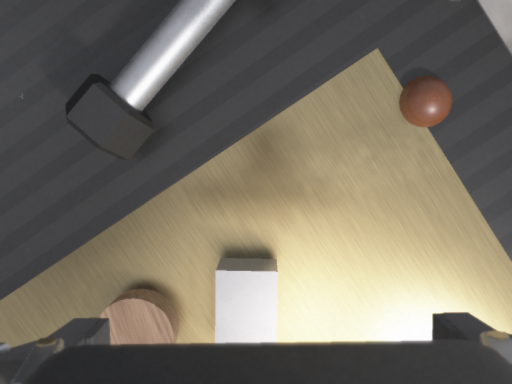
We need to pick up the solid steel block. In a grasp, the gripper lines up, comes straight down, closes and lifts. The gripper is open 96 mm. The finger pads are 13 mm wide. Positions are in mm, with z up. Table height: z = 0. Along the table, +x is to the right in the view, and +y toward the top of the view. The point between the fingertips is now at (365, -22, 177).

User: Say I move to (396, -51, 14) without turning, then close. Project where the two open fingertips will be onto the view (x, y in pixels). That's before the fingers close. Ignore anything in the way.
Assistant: (240, 279) and (389, 276)

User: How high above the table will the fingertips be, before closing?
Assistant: 14 mm

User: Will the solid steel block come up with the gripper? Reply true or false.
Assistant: false

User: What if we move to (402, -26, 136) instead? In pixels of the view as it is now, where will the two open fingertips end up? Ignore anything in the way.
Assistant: (240, 306) and (490, 302)

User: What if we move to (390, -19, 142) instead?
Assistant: (207, 294) and (466, 289)
